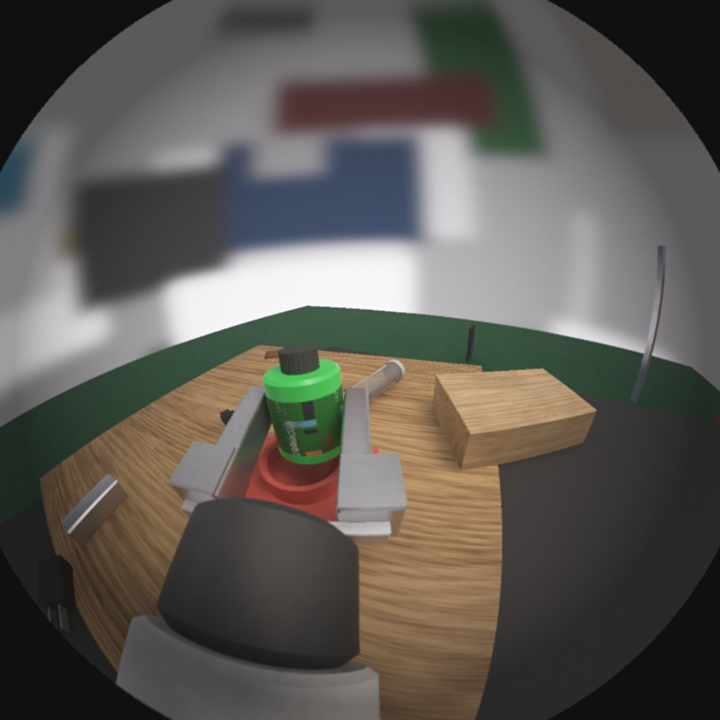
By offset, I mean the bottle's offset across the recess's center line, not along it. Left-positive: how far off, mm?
-9 mm

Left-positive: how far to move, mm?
9 mm

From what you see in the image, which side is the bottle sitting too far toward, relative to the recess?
The right

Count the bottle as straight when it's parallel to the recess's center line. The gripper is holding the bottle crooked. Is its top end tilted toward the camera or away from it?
away
